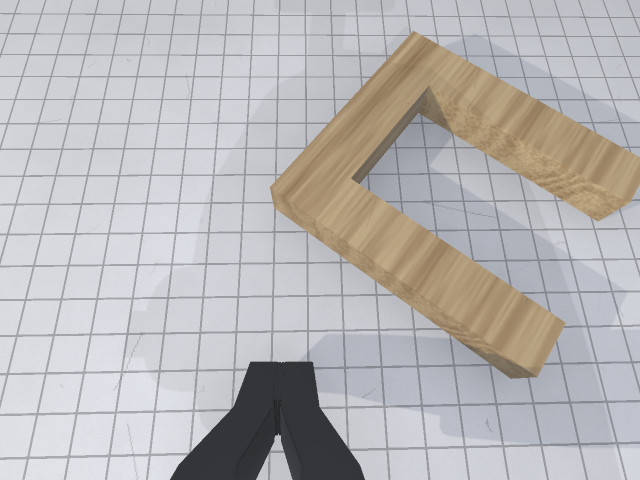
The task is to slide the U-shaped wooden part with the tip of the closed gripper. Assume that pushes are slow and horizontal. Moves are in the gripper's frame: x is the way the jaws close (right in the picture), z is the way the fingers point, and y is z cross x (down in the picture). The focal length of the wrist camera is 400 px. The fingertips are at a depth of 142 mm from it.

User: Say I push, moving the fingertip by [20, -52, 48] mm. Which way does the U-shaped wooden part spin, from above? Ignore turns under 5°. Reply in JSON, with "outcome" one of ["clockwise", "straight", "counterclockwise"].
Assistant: {"outcome": "clockwise"}

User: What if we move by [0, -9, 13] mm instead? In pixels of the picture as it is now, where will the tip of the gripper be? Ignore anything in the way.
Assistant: [284, 334]

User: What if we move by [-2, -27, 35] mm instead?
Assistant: [282, 268]
